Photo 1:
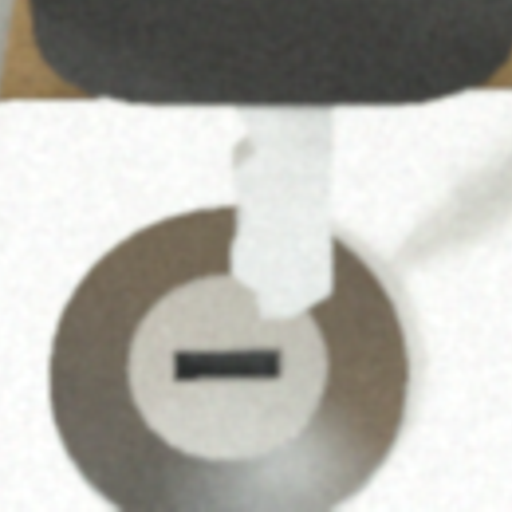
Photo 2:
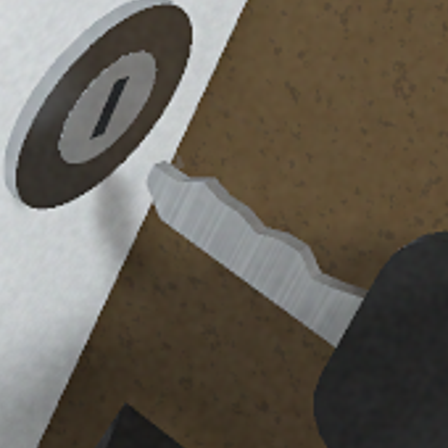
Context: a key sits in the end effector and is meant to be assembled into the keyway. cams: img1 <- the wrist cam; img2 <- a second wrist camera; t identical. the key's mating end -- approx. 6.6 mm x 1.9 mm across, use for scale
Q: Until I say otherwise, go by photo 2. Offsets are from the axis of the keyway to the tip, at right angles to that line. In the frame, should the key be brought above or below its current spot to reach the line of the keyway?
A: Above
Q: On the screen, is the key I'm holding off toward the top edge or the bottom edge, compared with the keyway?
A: bottom
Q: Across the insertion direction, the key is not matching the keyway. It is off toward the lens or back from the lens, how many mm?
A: Back from the lens, 2 mm.
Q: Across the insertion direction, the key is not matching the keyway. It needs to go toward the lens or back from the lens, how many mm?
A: Toward the lens, 2 mm.
